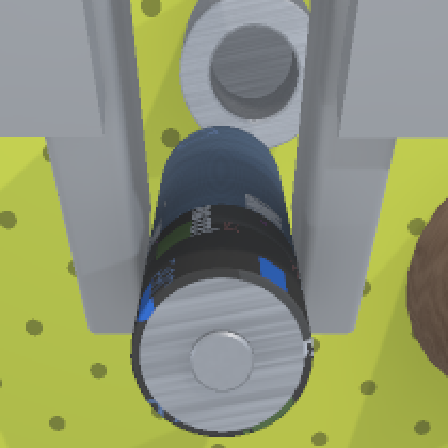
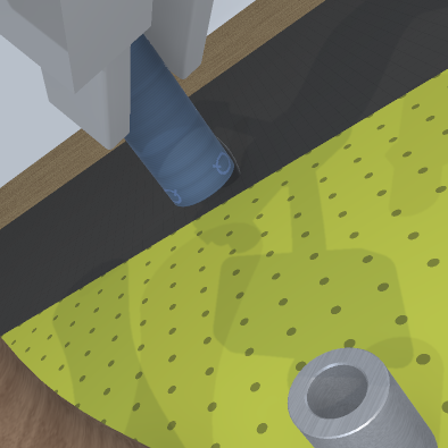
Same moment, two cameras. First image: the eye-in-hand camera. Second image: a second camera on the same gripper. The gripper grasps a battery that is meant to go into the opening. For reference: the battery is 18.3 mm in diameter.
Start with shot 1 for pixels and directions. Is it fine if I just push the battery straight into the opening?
No. Move the battery 7.1 mm right and 2.0 mm up in the image. Then slide it straight in.
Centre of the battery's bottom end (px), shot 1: [221, 187]
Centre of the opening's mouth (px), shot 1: [254, 74]
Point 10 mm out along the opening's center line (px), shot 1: [255, 84]
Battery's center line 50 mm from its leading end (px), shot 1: [221, 304]
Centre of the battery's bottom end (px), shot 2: [203, 183]
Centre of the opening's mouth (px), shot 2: [335, 389]
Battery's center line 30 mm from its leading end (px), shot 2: [135, 89]
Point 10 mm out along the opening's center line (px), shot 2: [318, 368]
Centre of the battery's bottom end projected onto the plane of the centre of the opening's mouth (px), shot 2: [343, 369]
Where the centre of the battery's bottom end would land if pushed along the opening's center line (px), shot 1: [220, 84]
